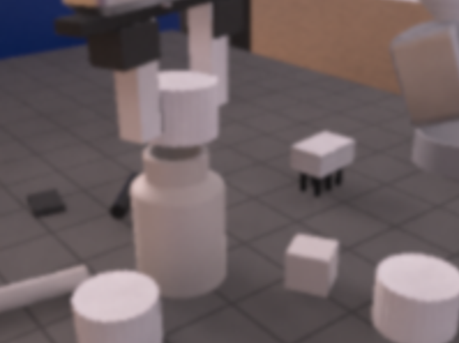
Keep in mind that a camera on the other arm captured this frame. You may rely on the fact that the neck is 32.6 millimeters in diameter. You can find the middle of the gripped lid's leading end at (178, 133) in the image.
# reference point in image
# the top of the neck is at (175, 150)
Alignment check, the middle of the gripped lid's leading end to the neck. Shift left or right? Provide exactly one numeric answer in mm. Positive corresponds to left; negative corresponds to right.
1.7
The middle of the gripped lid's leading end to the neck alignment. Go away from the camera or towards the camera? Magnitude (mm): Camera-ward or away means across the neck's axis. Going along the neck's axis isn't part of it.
Hard to tell from this view: somewhere between 3.0 mm towards and 10.0 mm away. A closer look or another angle would help.
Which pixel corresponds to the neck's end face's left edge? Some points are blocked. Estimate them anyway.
(144, 151)
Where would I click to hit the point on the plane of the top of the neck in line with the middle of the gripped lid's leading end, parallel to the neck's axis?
(179, 151)
